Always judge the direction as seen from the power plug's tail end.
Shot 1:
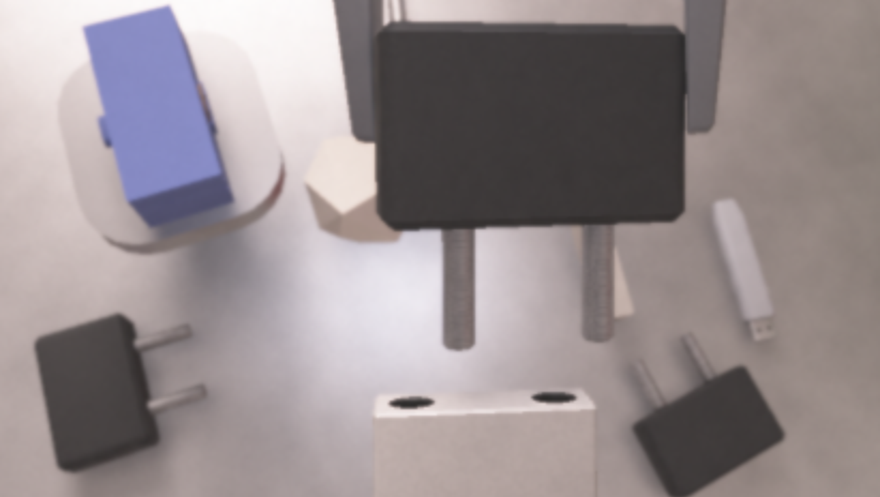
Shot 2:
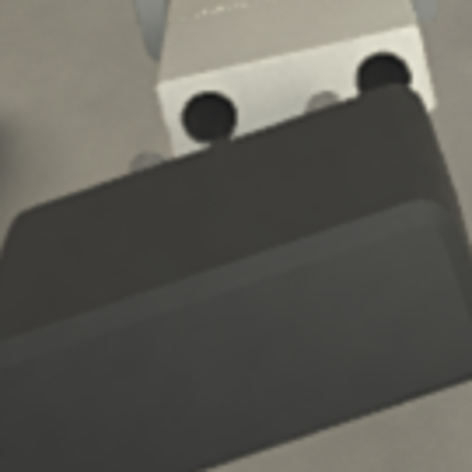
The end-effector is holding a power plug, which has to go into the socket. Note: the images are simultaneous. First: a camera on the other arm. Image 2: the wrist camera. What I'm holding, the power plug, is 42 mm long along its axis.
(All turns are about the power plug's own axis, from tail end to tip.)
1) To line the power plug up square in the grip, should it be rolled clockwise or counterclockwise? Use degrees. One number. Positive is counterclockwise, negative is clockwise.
-20

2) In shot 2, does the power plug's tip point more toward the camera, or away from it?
away
